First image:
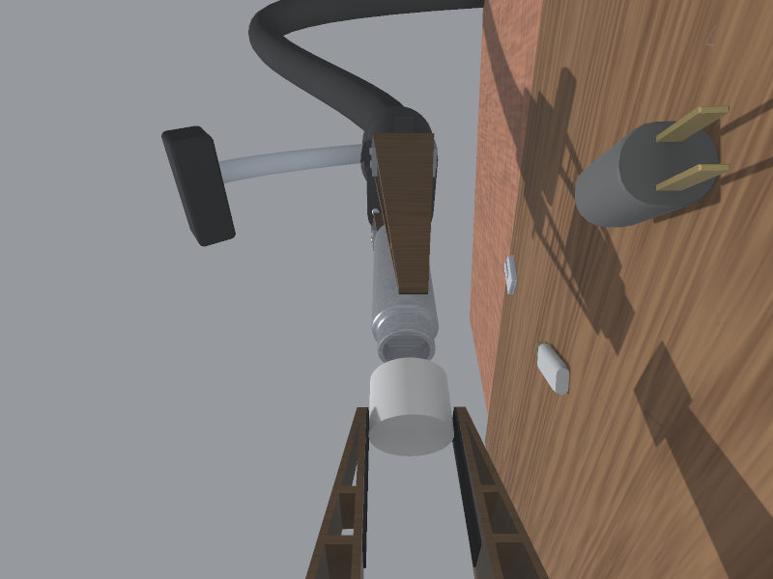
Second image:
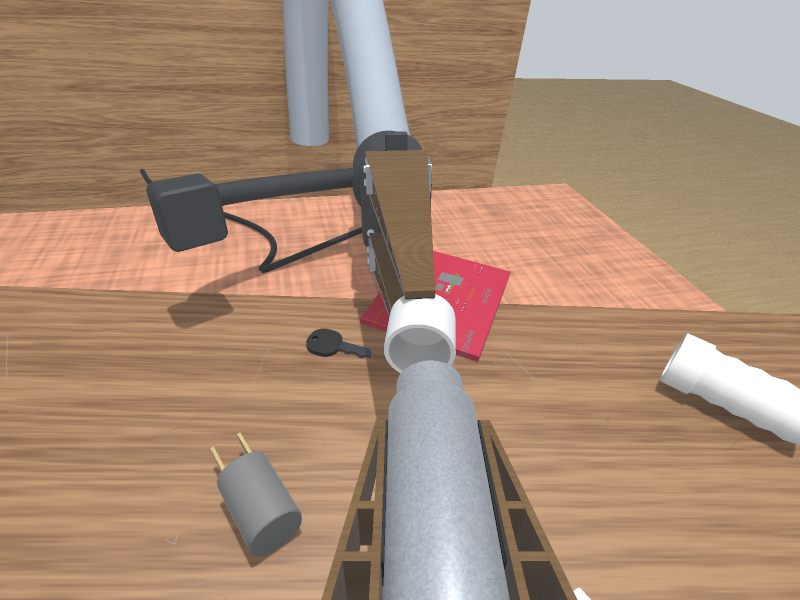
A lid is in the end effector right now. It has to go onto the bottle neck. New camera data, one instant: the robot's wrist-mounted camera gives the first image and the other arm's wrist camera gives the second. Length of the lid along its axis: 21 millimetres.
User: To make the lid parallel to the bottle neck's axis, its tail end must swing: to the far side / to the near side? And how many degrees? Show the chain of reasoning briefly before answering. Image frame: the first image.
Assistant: If it were straight, the lid would be seen about 50° from end-on
It's seen about 56° from end-on
Its tail end leans 56 - 50 = 6° to the far side, so its leading end points to the near side
Answer: 6° to the near side
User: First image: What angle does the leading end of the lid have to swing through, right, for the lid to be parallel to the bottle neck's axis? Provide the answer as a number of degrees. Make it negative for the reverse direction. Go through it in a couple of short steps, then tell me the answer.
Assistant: Leading end at [408, 380]
20 mm back along its center line: [411, 432]
If it were straight, that would be at [411, 429]
The difference has a component of 0.9 px left
At about 3.1 px/mm, that's 0.9 / 3.1 = 0.3 mm
Its tail end leans asin(0.3 / 20) = 1° that way, so its leading end points right
Answer: -1
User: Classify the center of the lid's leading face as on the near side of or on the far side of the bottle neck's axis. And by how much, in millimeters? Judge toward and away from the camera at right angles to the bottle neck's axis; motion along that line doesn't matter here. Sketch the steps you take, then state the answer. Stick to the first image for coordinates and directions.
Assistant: The first image: leading end at [408, 380], bottle neck at [406, 351]
The second image: leading end at [419, 352], bottle neck at [429, 384]
Let g be the gap along the axis, d the offset away from the first image's camera, and s the offset to the right in the first image
s ≈ 0.2 mm
In the first image it looks 10.4 mm out along the axis: 0.72 g + 0.69 d = 10.4
In the second image it looks -2.8 mm across the axis (right is positive): 0.99 d - 0.17 s = -2.8
Solving: g = 17.1 mm, d = -2.8 mm
Answer: 2.8 mm to the near side
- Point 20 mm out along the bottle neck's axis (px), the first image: [408, 392]
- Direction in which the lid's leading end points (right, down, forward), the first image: [0.00, -0.69, 0.72]
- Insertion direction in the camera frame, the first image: [-0.01, -0.62, 0.79]
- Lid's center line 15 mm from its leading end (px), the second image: [421, 328]
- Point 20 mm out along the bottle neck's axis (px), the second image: [426, 347]
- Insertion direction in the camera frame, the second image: [0.00, 0.56, -0.83]
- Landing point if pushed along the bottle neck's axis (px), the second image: [421, 384]
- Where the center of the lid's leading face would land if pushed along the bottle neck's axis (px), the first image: [406, 346]
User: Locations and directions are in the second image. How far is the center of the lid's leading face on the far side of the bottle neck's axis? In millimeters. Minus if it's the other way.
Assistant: -0.3
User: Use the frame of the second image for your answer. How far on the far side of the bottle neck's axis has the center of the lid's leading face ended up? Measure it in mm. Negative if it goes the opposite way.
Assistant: -0.3
